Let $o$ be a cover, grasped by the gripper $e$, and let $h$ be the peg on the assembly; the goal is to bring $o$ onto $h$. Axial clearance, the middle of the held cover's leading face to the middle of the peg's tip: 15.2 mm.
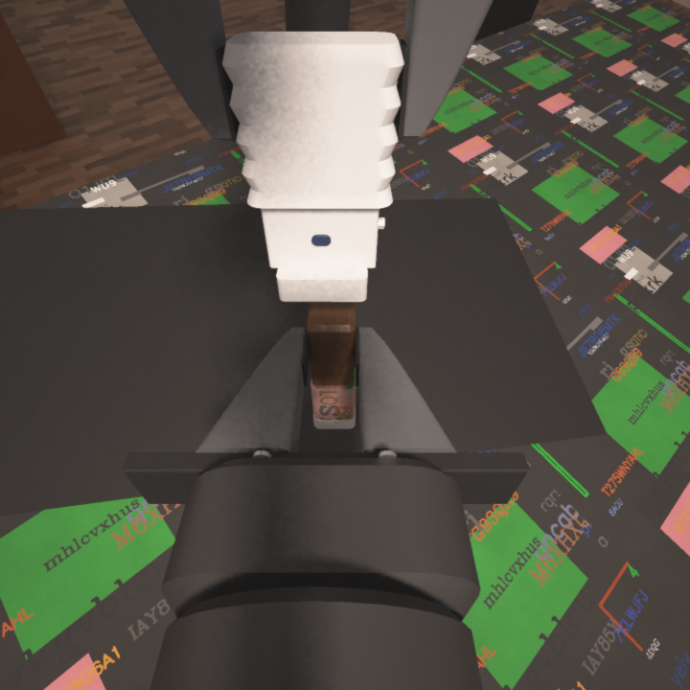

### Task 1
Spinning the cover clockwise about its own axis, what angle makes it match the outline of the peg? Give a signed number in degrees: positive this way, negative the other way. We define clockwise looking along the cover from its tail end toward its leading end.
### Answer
0
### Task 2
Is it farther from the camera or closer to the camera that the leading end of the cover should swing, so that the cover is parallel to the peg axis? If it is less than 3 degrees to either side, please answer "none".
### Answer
none
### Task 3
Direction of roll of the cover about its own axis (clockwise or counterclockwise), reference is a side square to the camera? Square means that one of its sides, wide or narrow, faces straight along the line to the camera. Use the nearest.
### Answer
clockwise
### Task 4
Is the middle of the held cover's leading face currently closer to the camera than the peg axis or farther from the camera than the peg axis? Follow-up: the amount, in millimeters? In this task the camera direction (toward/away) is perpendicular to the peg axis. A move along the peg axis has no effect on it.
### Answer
3.1 mm farther
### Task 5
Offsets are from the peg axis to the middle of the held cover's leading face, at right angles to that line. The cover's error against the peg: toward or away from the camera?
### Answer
Away
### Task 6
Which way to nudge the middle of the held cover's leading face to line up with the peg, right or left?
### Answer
right
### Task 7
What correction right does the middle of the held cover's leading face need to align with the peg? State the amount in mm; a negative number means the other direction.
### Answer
2.2
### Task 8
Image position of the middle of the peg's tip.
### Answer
(331, 312)
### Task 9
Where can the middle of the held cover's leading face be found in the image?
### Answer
(324, 276)
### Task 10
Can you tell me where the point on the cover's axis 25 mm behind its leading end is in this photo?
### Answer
(321, 215)
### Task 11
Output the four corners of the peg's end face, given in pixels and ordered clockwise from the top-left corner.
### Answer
(313, 300), (350, 300), (350, 324), (311, 324)
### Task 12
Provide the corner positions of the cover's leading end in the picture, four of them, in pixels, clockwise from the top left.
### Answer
(288, 254), (364, 254), (366, 302), (278, 302)
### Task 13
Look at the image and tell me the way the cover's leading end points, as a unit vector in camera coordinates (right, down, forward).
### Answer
[0.00, 0.71, 0.70]
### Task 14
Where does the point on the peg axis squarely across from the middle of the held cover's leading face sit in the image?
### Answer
(330, 281)
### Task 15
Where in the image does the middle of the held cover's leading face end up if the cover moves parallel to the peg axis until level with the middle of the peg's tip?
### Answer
(326, 307)
